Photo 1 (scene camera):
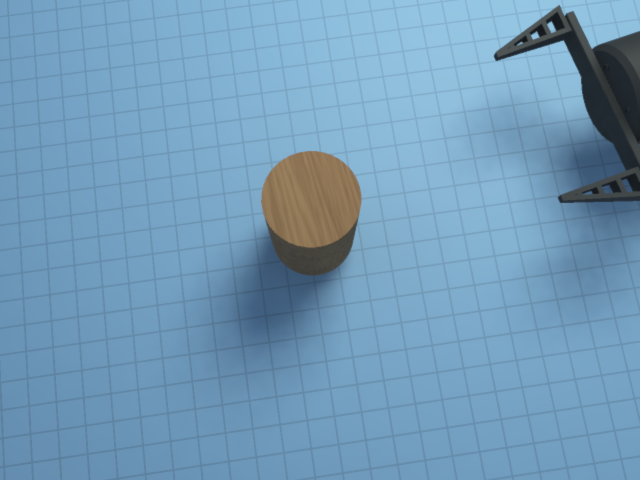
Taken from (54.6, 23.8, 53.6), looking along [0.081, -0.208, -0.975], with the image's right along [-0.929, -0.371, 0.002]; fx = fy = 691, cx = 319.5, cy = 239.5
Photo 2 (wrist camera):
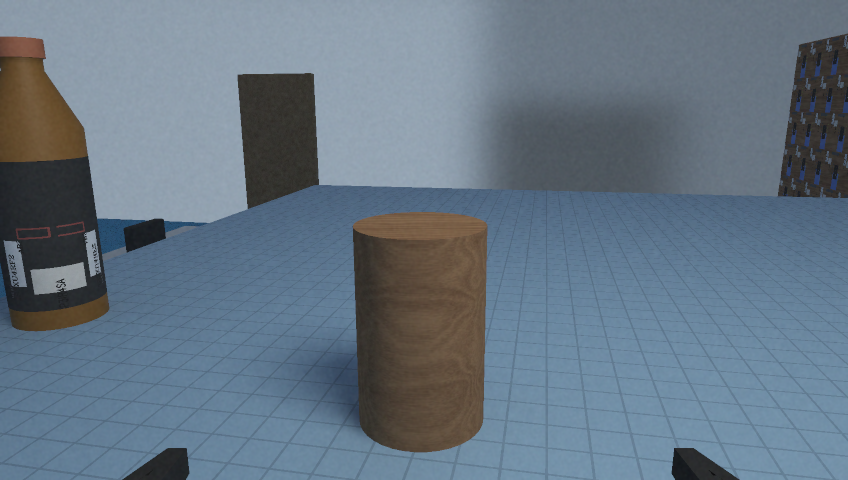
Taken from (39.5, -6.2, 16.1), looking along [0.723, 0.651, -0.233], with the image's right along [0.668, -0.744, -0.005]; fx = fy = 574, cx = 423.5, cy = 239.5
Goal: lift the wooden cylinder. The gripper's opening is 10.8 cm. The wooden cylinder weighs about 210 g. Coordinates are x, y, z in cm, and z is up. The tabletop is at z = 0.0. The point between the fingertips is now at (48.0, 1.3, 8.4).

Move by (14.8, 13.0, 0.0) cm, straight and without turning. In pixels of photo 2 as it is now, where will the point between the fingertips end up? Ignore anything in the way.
(430, 245)

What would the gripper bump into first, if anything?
The wooden cylinder

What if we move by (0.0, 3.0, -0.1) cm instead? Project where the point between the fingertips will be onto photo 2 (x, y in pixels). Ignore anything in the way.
(342, 417)

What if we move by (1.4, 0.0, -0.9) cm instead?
(468, 466)

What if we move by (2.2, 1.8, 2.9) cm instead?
(432, 293)

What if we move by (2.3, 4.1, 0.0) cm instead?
(376, 370)

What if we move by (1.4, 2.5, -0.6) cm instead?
(396, 420)

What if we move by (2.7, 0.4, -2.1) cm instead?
(486, 478)

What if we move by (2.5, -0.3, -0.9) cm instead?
(504, 452)
